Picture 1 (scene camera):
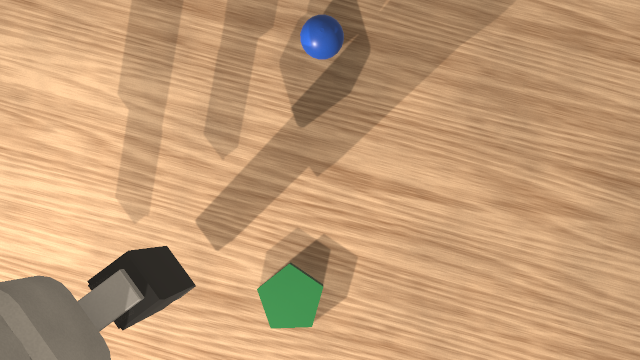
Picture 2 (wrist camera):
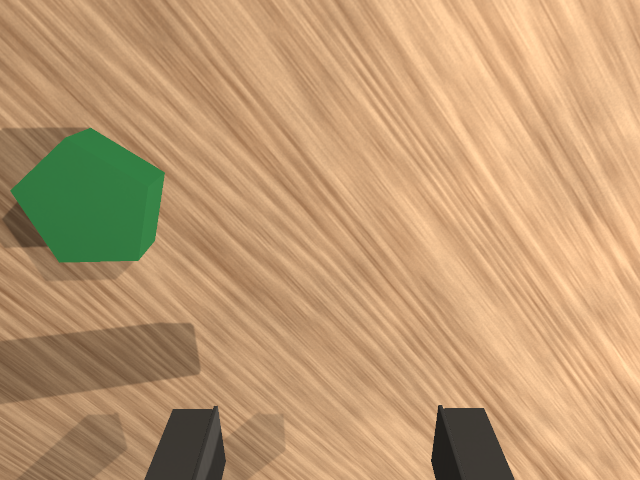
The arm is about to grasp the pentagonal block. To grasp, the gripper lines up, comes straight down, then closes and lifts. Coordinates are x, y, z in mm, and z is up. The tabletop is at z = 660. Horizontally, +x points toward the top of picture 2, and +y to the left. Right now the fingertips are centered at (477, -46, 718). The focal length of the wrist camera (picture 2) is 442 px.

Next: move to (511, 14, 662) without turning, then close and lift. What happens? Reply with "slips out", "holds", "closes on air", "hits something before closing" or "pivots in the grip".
hits something before closing

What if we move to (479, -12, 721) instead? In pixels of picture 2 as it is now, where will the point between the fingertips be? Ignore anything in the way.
(209, 435)

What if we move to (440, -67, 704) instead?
(385, 475)

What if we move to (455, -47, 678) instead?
(329, 390)

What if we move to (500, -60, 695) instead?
(372, 322)

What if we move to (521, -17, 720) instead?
(211, 310)
